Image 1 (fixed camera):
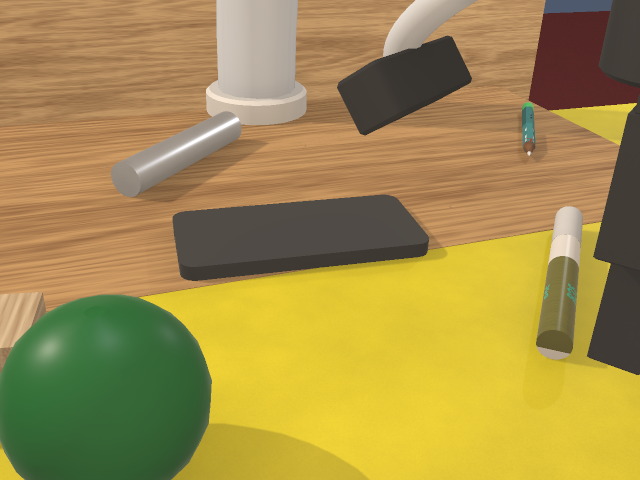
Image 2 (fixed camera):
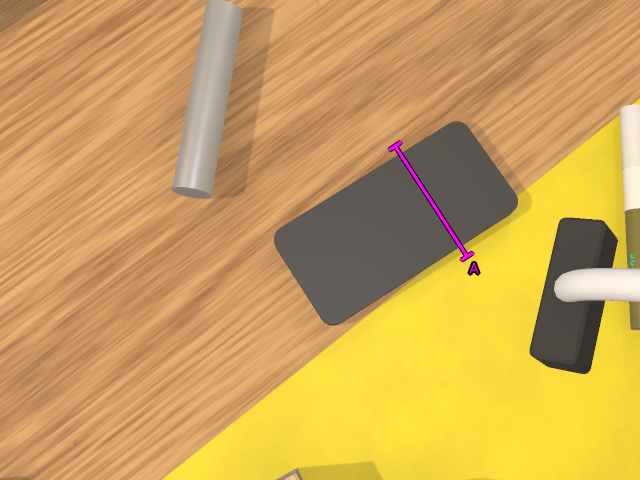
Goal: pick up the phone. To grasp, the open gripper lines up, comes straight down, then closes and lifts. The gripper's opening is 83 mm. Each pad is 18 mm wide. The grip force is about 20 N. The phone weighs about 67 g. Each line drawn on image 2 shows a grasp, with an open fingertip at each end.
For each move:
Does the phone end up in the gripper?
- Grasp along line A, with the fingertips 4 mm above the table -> Yes
